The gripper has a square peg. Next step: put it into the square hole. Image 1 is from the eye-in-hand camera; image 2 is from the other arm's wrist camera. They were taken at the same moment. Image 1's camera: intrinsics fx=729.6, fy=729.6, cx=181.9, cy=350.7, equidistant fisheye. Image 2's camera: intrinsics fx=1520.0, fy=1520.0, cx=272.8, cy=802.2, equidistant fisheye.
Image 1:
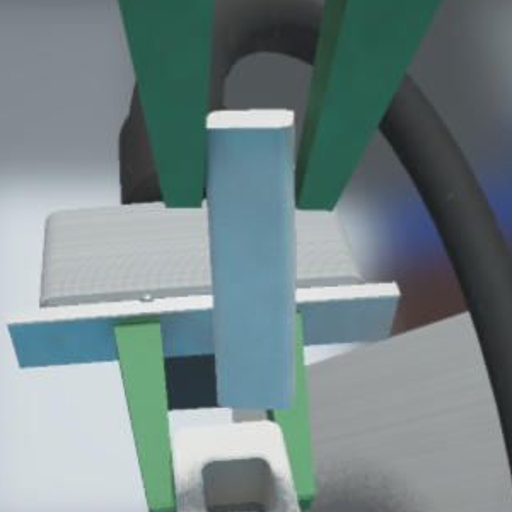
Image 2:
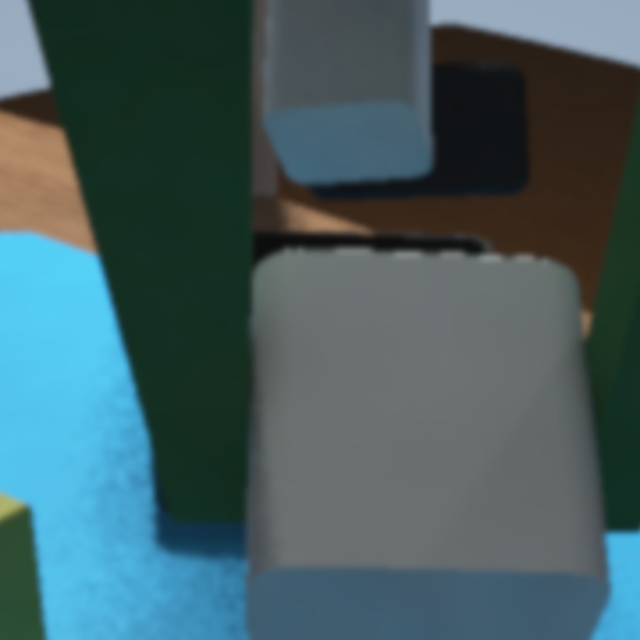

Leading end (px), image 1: [257, 388]
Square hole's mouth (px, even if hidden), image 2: [390, 383]
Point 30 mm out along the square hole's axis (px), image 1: [243, 395]
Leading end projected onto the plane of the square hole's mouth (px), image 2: [354, 363]
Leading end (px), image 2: [349, 144]
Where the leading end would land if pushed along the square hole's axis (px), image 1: [252, 473]
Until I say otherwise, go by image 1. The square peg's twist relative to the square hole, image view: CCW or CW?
CW
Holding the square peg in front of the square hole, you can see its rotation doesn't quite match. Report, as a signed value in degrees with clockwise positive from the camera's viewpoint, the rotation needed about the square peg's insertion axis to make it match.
-14 degrees
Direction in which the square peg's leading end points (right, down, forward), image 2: [-0.03, 0.99, -0.11]
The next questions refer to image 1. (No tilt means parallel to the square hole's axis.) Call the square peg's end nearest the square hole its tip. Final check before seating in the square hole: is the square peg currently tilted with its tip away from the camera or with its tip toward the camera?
It is tilted with its tip 13° toward the camera.
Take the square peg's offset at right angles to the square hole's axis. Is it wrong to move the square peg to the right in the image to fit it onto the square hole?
Yes
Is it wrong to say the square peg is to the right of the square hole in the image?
No
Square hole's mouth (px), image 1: [239, 484]
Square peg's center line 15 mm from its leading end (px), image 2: [351, 27]
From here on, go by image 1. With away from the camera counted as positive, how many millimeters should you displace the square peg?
-3.7 mm
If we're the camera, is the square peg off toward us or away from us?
away from us
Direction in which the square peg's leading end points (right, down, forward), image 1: [0.07, 0.87, 0.49]
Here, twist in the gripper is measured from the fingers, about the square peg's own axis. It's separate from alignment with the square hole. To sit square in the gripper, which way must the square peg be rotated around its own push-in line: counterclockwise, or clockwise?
It must be rotated counterclockwise, by 10 degrees.
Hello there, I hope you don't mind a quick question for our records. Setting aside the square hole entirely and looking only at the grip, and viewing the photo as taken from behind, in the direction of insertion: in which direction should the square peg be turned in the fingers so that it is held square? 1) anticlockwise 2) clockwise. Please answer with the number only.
1
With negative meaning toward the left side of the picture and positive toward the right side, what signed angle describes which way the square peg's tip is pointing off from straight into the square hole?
+4°
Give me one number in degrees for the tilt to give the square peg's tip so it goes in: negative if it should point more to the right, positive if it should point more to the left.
+4°
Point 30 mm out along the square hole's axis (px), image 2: [381, 154]
